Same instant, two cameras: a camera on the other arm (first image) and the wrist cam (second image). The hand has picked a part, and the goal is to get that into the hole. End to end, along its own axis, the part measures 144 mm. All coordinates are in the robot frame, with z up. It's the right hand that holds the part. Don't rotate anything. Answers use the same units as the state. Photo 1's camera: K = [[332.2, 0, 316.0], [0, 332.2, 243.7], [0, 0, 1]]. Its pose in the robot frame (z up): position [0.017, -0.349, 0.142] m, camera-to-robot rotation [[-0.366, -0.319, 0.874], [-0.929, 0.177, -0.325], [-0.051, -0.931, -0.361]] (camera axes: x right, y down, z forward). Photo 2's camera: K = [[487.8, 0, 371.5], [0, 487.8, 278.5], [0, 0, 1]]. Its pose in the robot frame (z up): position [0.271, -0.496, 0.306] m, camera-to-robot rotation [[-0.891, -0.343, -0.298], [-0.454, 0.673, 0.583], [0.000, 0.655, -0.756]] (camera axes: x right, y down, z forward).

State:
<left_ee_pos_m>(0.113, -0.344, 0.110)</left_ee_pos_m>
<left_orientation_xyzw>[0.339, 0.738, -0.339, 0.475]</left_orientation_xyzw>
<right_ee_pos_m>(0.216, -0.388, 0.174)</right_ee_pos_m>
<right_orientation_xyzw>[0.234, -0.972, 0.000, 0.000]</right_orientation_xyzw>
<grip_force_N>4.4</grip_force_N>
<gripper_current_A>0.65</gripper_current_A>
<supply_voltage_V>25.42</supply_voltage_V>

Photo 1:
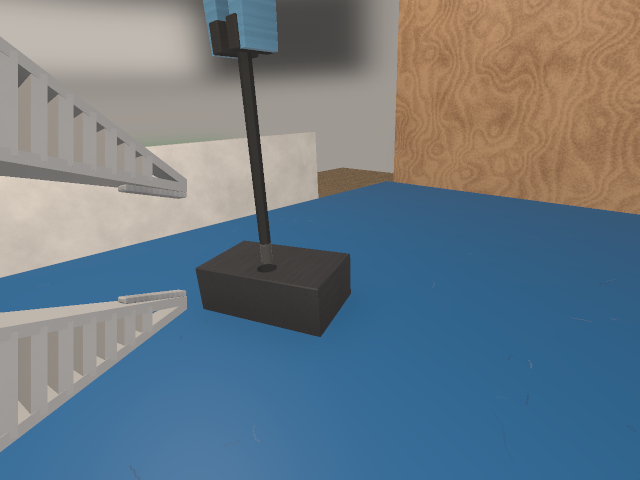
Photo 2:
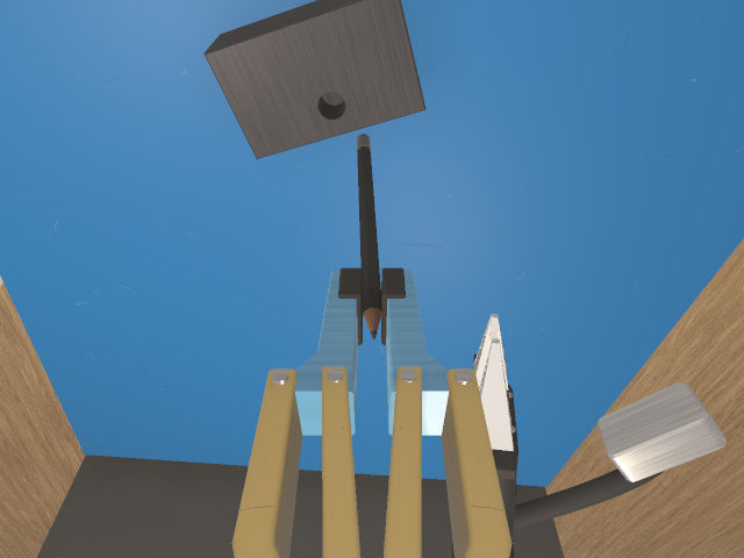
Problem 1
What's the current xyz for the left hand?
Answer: (0.113, -0.344, 0.110)

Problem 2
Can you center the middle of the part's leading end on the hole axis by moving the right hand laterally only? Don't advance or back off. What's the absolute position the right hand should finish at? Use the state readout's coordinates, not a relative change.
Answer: (0.238, -0.391, 0.174)
